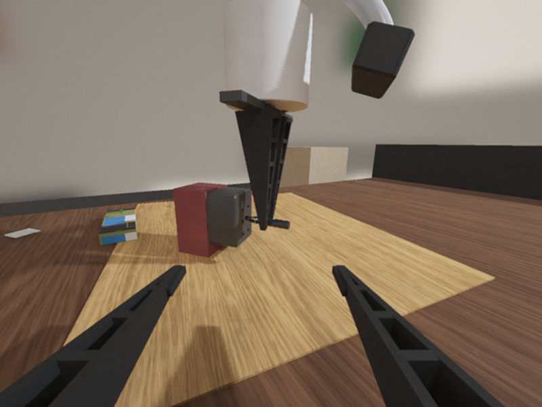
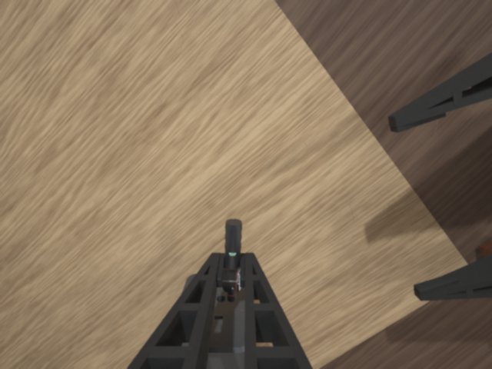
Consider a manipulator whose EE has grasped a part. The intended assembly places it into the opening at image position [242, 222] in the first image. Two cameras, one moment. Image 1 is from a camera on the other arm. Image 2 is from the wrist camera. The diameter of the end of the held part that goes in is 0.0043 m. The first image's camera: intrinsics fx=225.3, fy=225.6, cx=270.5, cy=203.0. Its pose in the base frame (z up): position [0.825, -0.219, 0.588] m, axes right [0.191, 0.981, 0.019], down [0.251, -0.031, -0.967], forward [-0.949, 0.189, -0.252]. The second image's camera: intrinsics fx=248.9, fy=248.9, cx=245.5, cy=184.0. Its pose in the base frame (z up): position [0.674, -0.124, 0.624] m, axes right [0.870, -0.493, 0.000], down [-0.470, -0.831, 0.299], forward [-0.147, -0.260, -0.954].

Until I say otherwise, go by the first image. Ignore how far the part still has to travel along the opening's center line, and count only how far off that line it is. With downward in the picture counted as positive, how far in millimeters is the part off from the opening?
-5 mm

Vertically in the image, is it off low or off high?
High

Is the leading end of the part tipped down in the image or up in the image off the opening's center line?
Up

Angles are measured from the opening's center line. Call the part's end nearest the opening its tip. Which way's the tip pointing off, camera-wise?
Away from the camera.

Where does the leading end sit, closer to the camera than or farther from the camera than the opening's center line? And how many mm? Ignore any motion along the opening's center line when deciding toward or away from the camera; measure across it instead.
Closer, 8 mm

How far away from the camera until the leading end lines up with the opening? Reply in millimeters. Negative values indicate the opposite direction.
8
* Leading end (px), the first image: (245, 217)
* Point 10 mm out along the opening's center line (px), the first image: (252, 223)
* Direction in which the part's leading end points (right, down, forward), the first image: [-0.93, -0.14, 0.34]
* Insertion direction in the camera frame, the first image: [-0.95, -0.10, 0.30]
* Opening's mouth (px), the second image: (221, 298)
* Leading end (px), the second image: (231, 299)
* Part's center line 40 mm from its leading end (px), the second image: (233, 227)
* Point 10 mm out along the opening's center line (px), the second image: (220, 283)
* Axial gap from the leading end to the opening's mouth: 6 mm
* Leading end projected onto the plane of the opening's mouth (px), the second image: (231, 308)
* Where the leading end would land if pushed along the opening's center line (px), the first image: (240, 217)

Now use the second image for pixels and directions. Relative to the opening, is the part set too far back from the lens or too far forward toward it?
Too far forward toward the lens, 8 mm.

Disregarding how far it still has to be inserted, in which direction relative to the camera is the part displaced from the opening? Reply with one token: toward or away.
toward

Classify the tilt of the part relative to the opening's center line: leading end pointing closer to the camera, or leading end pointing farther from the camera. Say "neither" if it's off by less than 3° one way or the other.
neither

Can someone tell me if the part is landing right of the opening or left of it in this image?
It's landing right of it.
